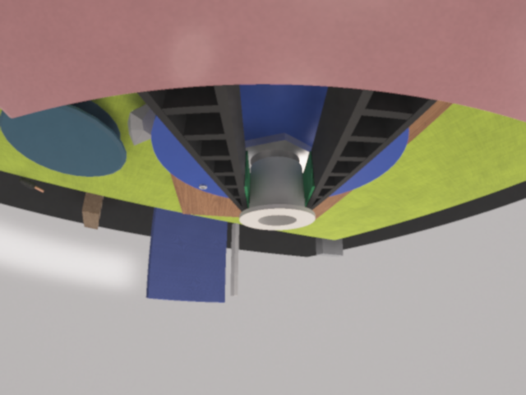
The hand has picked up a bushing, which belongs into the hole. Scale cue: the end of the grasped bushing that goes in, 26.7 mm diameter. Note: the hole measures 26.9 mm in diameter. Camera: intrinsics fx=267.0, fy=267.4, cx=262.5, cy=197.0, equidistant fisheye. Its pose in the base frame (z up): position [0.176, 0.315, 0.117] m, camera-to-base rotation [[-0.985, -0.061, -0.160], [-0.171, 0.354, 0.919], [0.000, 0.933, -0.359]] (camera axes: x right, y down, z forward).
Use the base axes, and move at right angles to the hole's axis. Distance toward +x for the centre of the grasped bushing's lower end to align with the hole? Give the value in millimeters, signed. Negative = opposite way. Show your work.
Move to the right ≈ -0.6 mm, along [-0.97, -0.22, 0.00]
Move further from the camera ≈ 4.4 mm, along [-0.22, 0.97, 0.00]
x: -0.6 × -0.97 + 4.4 × -0.22 = -0.4 mm
Final answer: -0.4
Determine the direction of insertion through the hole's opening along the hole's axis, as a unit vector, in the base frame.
[0.00, 0.00, -1.00]
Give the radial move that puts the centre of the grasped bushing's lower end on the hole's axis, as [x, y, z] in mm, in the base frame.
[-0.4, 4.5, 0.0]
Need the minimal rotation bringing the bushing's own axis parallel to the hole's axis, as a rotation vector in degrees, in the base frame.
[0, 0, 0]
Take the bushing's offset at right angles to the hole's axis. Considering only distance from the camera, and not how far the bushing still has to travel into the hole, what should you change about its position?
Move it farther from the camera
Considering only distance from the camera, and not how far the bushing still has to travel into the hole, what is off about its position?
It is too close to the camera
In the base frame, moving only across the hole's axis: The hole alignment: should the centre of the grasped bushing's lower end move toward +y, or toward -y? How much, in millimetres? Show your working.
Move to the right ≈ -0.6 mm, along [-0.97, -0.22, 0.00]
Move further from the camera ≈ 4.4 mm, along [-0.22, 0.97, 0.00]
y: -0.6 × -0.22 + 4.4 × 0.97 = 4.4 mm
Final answer: +y, 4.4 mm
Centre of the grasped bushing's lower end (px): (276, 169)
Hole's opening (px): (275, 162)
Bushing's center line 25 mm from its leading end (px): (277, 216)
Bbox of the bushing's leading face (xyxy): [250, 156, 302, 180]
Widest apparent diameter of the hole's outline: 50 px
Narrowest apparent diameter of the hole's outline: 24 px
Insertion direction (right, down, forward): [0.00, -0.93, 0.36]
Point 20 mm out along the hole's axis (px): (275, 196)
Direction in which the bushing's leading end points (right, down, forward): [0.00, -0.93, 0.36]
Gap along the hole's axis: 6.7 mm
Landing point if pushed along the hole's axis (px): (276, 158)
